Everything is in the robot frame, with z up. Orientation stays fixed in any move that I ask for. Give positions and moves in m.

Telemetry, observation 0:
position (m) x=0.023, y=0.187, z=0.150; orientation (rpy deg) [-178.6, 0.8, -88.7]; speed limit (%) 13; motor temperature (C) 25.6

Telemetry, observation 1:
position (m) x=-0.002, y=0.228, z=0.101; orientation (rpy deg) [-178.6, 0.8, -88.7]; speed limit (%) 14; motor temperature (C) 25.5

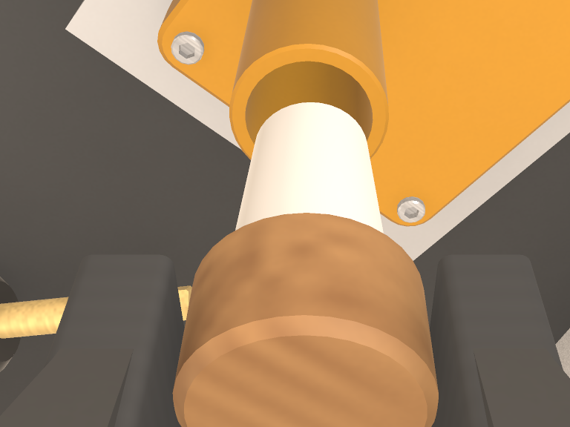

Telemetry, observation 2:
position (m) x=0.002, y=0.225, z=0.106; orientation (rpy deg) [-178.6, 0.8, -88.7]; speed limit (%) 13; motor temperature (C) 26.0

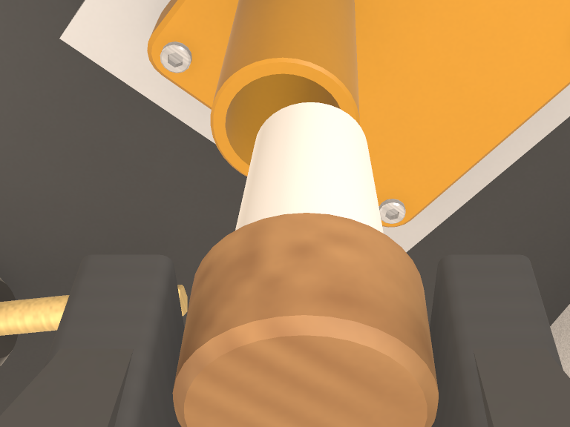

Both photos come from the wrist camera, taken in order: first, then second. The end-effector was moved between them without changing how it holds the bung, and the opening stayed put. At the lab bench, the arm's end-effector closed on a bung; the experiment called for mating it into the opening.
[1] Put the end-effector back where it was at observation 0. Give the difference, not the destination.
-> x=0.021, y=-0.038, z=0.044
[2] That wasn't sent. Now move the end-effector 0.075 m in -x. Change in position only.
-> x=-0.075, y=0.000, z=0.000
